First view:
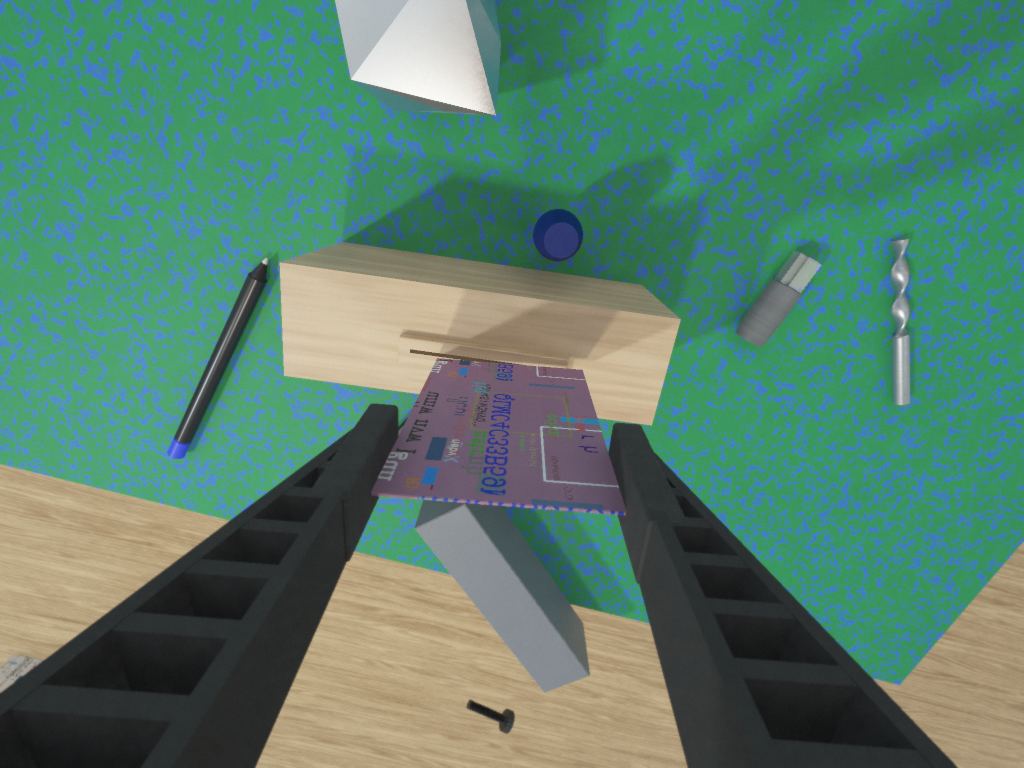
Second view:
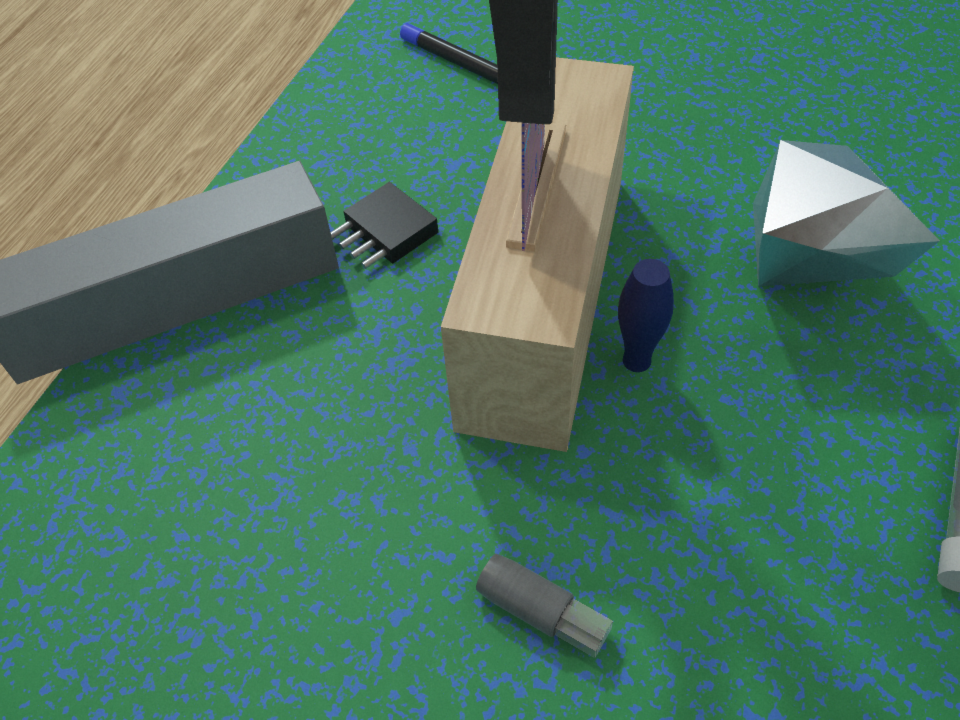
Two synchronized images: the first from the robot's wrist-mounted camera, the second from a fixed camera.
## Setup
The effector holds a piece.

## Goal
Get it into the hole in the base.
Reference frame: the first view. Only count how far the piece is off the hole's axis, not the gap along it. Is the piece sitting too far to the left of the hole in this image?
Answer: No

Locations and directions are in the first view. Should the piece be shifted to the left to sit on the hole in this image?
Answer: Yes

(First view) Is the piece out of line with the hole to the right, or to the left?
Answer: right

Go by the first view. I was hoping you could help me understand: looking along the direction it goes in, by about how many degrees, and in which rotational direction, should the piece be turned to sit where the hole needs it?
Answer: 3° clockwise

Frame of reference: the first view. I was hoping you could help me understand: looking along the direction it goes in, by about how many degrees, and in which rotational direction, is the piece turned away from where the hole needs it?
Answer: 3° counterclockwise

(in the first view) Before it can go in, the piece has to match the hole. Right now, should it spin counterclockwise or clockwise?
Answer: clockwise
